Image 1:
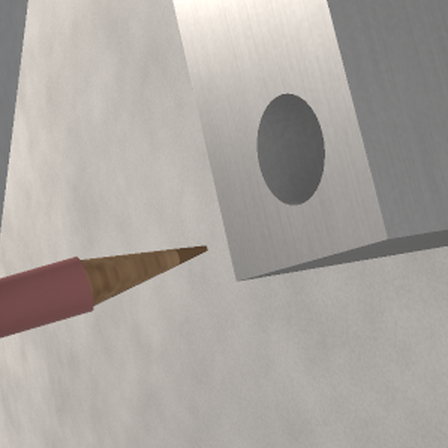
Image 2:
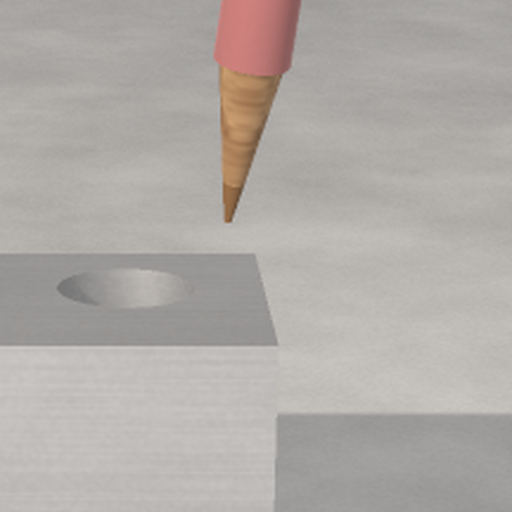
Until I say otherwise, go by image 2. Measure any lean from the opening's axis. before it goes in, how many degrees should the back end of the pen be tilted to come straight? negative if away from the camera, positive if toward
-11°
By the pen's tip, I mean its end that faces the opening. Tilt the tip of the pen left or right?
Right
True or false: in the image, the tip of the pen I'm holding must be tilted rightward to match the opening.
True
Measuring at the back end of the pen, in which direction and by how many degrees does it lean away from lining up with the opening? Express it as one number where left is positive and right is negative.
-7°
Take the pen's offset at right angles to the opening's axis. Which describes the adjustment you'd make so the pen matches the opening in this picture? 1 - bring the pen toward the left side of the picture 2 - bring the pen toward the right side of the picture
1
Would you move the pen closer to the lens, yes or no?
No
